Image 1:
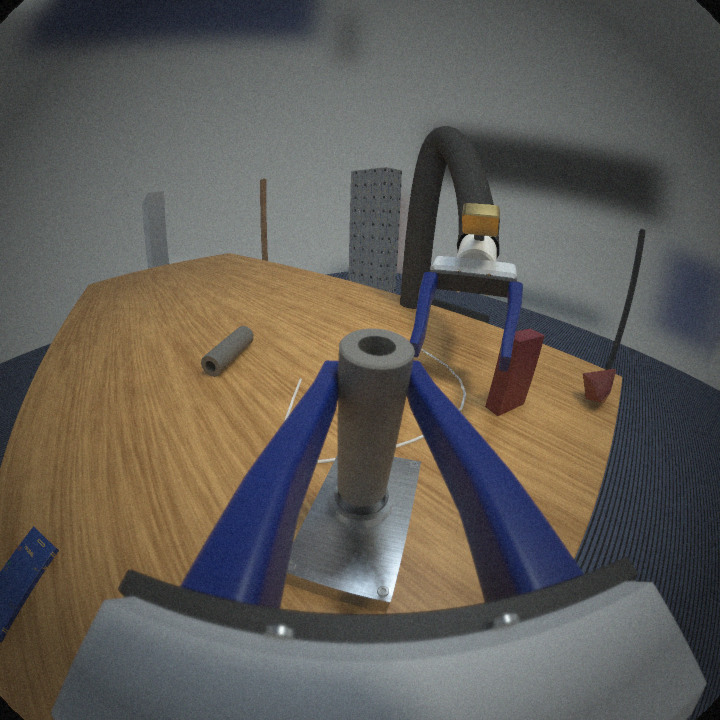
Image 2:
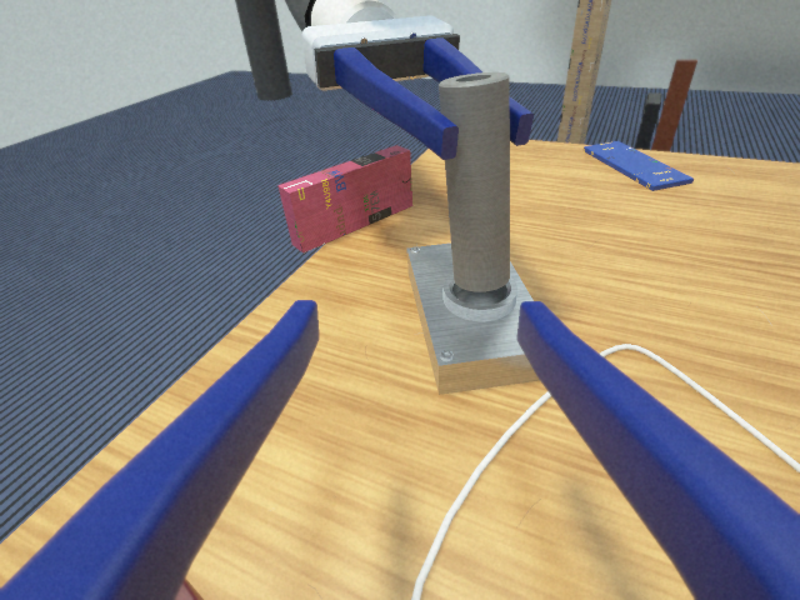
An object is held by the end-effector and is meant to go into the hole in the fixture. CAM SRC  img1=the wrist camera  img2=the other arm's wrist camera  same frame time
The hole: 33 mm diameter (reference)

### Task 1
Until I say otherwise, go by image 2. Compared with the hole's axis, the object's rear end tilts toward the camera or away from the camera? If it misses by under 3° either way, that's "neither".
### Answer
away

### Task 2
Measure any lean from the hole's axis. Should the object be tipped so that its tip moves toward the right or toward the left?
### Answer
Its tip should move toward the left.

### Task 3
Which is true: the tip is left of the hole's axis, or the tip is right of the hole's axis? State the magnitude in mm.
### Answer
right, 0.7 mm

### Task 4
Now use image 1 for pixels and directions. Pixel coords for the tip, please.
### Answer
(362, 485)

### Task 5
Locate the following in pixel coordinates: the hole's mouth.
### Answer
(361, 494)

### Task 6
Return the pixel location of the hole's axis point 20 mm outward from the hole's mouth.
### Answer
(362, 475)

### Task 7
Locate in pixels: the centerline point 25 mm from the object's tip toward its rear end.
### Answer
(364, 463)

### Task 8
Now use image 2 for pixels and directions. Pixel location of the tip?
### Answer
(481, 277)

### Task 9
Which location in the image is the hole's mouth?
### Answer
(479, 286)

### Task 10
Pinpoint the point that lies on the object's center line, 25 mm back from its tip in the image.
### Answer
(480, 238)

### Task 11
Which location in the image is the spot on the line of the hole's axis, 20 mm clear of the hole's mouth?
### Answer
(481, 258)

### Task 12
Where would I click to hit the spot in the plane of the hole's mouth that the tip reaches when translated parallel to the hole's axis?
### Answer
(481, 287)

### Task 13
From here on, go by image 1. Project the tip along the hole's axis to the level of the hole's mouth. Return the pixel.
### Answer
(361, 492)

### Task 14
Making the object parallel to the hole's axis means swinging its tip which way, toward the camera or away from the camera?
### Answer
toward

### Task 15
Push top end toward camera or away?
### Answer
away
